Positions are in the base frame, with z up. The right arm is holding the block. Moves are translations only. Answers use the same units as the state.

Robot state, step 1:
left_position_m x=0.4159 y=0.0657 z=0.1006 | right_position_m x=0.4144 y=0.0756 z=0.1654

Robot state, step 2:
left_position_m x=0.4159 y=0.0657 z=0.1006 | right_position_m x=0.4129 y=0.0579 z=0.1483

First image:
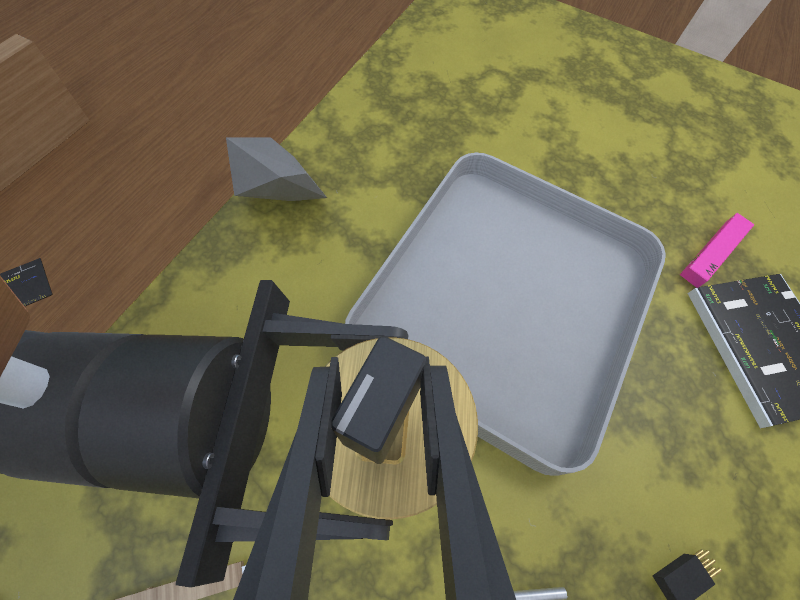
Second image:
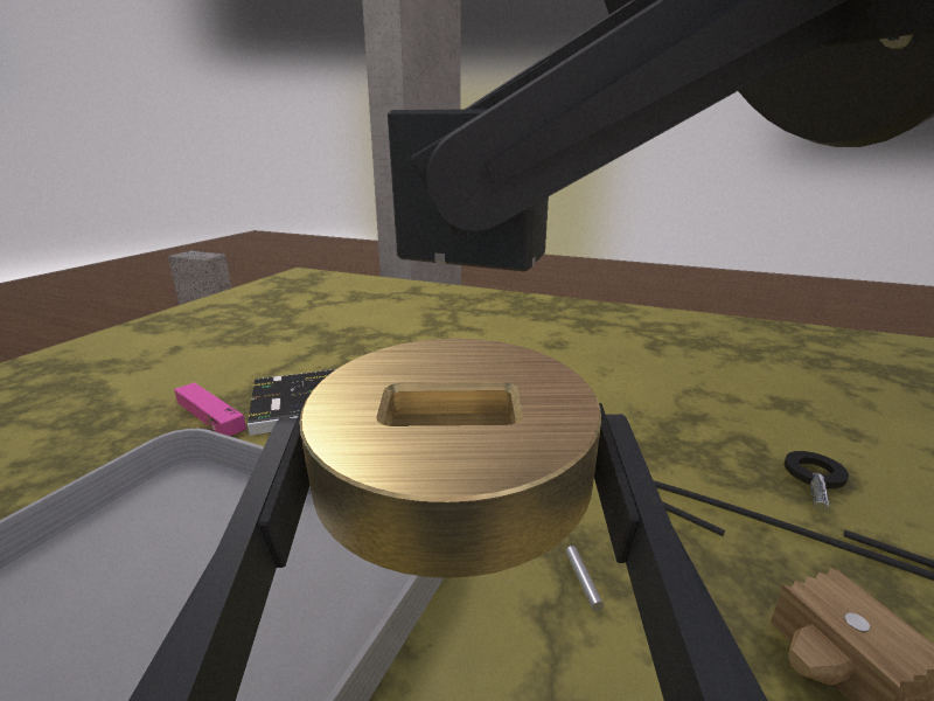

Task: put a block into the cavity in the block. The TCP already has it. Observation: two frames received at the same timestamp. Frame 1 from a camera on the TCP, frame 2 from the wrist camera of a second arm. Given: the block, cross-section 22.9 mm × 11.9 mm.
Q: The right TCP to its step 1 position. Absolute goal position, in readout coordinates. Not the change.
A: x=0.4144 y=0.0756 z=0.1654
